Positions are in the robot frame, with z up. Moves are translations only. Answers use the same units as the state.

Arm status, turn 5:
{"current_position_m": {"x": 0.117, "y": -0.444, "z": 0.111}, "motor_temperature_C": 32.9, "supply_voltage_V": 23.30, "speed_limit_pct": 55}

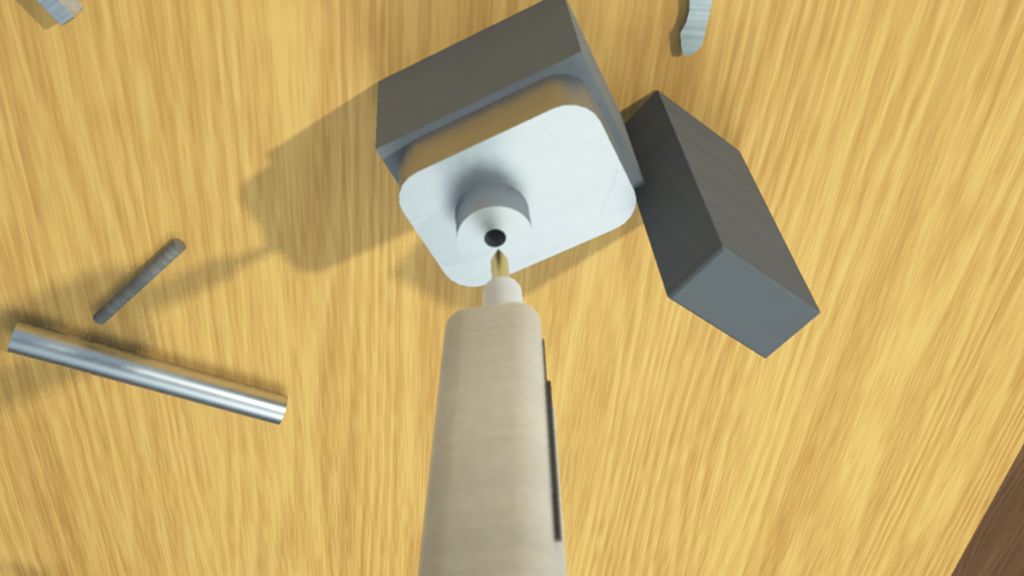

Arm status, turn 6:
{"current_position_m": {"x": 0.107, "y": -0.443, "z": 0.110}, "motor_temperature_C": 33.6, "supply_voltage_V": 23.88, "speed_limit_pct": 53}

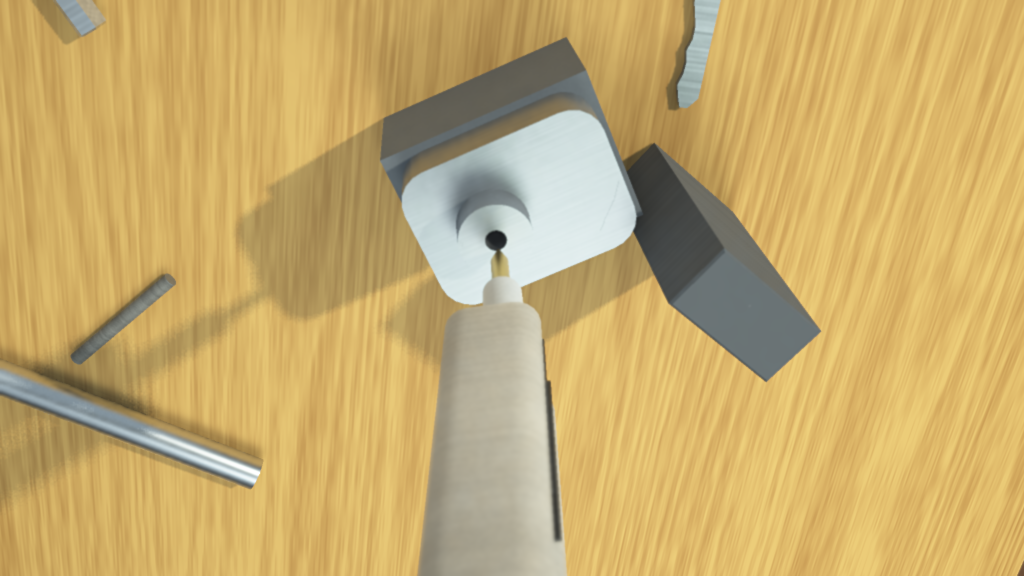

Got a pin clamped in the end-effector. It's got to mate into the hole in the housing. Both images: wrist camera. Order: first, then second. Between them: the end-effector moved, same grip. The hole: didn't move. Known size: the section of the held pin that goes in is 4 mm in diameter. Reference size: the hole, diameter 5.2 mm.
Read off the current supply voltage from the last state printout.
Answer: 23.88 V

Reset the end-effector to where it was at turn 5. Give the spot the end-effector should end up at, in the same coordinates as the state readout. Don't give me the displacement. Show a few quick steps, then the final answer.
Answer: Now at {"x": 0.107, "y": -0.443, "z": 0.110}
Move by {"x": 0.010, "y": -0.001, "z": 0.001}
x: 0.107 + 0.010 = 0.117
y: -0.443 - 0.001 = -0.444
z: 0.110 + 0.001 = 0.111
So: {"x": 0.117, "y": -0.444, "z": 0.111}

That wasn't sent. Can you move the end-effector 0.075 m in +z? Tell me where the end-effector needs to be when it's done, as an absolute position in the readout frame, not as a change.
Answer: {"x": 0.107, "y": -0.443, "z": 0.185}
